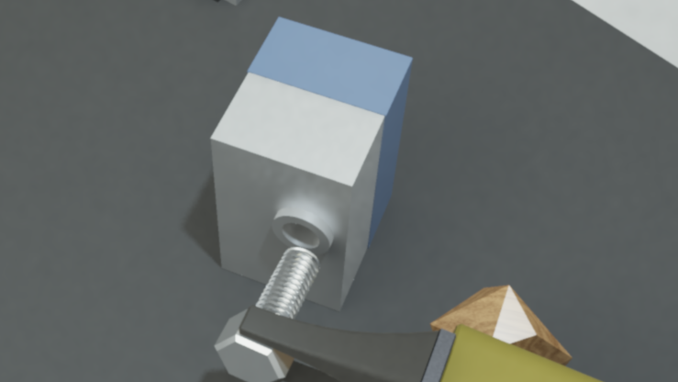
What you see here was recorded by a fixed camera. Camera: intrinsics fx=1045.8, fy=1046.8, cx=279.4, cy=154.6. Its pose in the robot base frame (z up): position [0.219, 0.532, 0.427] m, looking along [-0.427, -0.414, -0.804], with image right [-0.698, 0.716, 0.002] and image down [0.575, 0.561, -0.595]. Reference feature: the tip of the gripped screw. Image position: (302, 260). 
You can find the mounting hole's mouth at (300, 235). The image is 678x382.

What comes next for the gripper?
Tilt the gripped screw's back end 10° away from the viewer, pivoting on its tip. Move the gripped screw 5 mm to the left and 3 mm away from the viewer. Then guide it straight in.
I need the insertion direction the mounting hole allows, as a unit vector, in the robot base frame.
[-0.93, -0.37, 0.00]
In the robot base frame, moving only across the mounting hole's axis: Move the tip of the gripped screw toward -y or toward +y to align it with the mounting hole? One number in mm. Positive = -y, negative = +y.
+5
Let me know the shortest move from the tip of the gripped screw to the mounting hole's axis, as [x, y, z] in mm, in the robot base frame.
[2.0, -5.0, -1.4]
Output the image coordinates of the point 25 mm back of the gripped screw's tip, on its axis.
(278, 305)
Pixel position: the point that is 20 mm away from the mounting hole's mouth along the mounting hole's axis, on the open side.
(281, 274)
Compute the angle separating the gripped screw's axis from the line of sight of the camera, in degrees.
52
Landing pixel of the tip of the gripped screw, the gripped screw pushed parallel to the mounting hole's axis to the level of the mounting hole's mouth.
(312, 238)
